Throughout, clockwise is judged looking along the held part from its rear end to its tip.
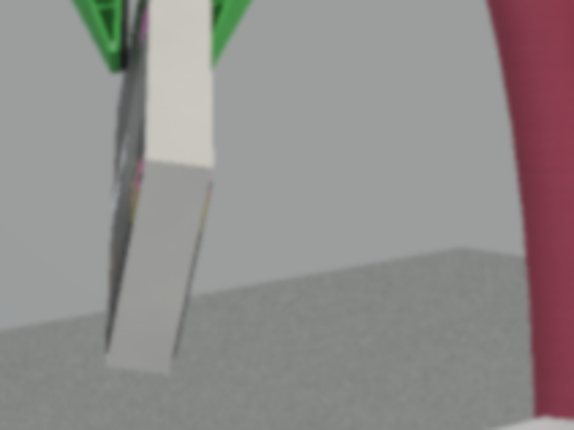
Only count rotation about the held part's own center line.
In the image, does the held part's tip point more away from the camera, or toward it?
Toward

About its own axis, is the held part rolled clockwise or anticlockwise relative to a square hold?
Anticlockwise

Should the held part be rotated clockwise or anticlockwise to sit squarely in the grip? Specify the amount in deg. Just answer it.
12° clockwise
